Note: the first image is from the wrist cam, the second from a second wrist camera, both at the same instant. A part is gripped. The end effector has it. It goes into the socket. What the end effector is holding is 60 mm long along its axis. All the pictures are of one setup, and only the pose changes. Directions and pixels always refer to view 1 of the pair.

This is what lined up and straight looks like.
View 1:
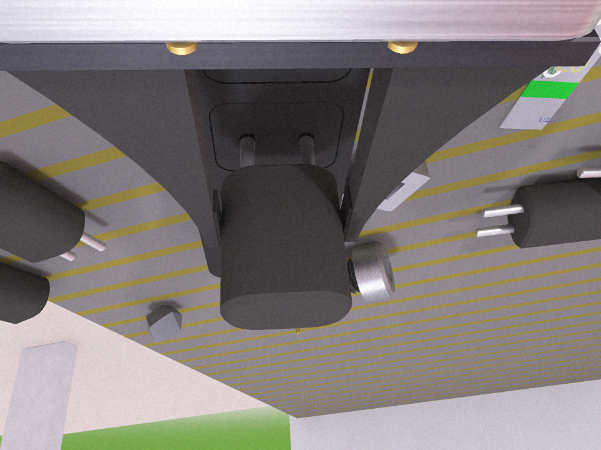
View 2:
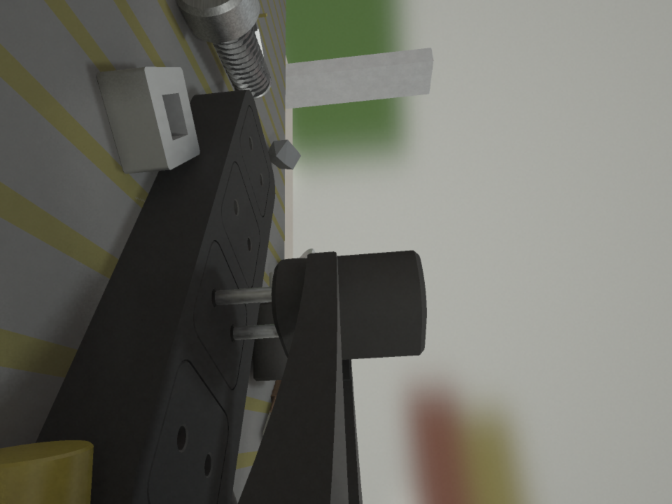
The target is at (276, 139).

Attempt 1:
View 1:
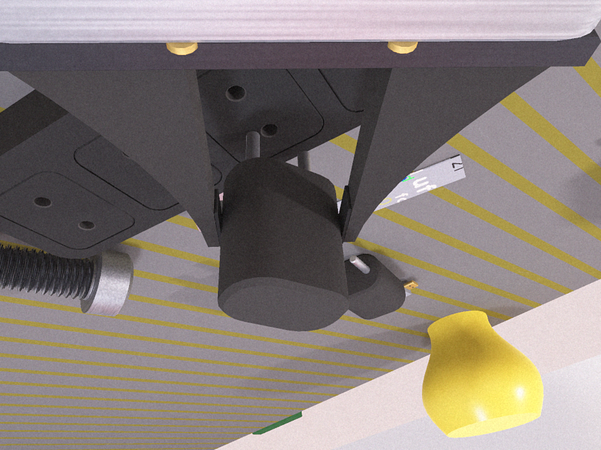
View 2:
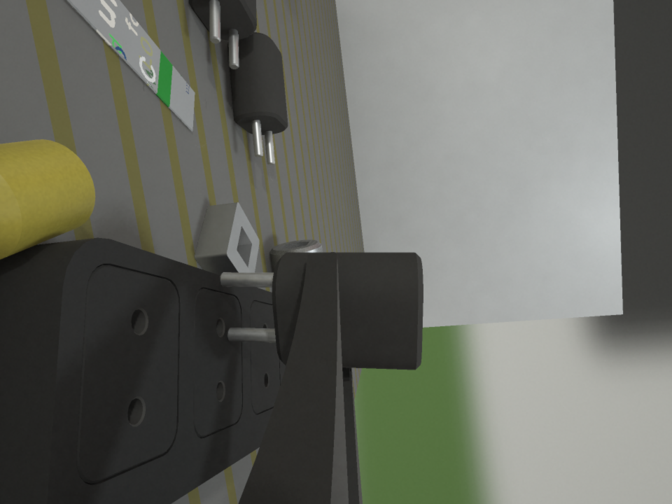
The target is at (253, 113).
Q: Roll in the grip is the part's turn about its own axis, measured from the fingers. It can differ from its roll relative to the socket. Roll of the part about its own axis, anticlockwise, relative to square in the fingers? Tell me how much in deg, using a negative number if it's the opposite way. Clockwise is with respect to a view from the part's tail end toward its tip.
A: -28
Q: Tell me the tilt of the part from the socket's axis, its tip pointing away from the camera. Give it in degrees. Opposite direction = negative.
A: +3
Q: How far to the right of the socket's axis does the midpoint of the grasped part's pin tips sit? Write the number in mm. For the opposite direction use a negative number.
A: +6
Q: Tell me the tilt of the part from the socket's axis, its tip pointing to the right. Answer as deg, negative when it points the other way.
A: +6
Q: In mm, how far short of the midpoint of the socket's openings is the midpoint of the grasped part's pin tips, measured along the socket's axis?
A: 1 mm

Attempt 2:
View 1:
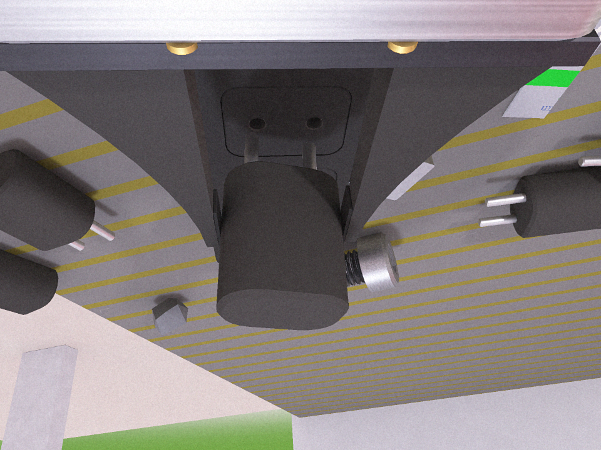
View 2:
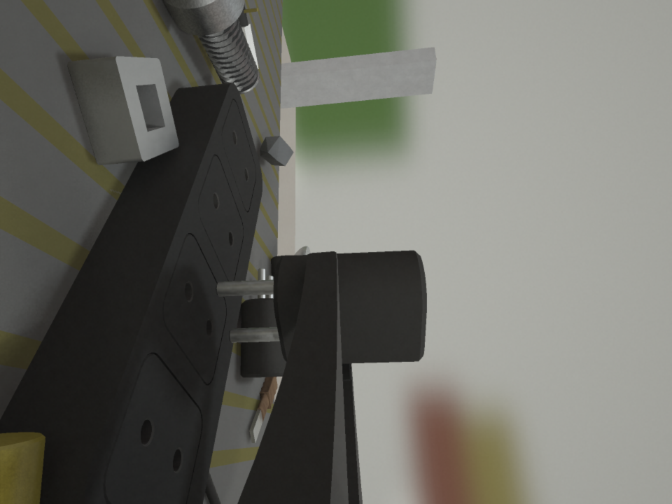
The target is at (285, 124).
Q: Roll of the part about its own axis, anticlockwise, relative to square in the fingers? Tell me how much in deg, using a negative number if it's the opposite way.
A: -13
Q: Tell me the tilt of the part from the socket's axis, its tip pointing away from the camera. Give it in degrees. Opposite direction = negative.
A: 0
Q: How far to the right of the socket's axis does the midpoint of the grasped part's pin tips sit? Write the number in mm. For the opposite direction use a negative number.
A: -2
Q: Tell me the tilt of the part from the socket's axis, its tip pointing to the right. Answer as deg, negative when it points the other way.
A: +2
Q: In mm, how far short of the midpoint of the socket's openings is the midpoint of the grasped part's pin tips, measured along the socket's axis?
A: 7 mm
